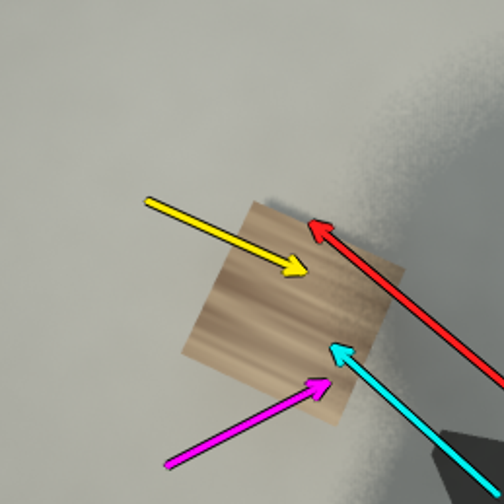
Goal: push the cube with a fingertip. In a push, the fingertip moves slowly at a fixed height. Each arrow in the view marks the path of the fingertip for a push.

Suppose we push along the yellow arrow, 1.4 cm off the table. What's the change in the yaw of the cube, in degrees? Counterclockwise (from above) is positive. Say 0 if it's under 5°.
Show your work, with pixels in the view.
The push goes from [148, 201] to [302, 271].
In the view, it goes mostly right.
The center of mass is at [297, 313].
The push's line passes above the center of mass.
Pushing right, above the center of mass, turns it clockwise.
Answer: -22
